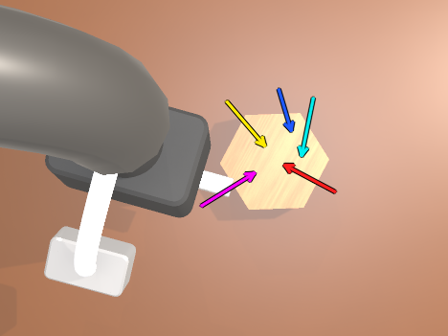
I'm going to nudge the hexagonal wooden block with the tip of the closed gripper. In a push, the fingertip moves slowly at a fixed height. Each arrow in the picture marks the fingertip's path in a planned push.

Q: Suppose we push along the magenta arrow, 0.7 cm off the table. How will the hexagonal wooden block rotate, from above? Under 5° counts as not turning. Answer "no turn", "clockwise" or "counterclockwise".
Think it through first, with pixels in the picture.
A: The push goes from [201, 205] to [254, 173].
In the picture, it goes mostly right.
The center of mass is at [275, 160].
The push's line passes through the center of mass.
Pushing right, through the center of mass, slides it with almost no turn.
Answer: no turn
